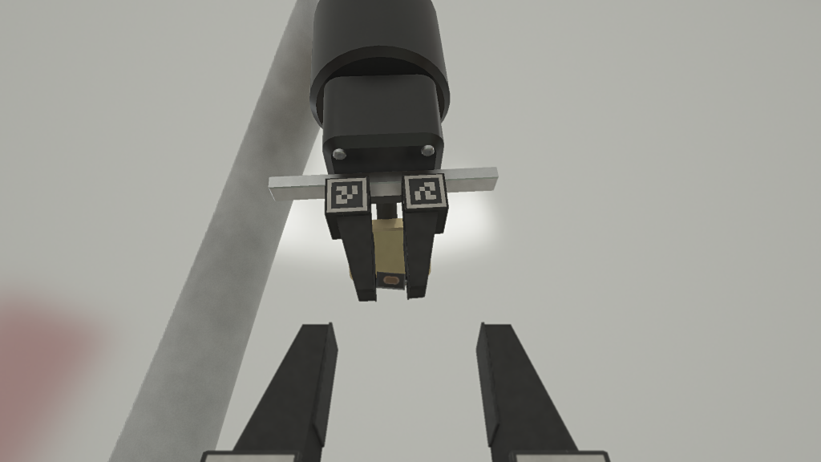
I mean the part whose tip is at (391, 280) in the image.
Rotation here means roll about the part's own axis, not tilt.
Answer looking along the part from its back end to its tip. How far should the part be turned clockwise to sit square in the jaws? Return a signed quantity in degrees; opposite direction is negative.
8
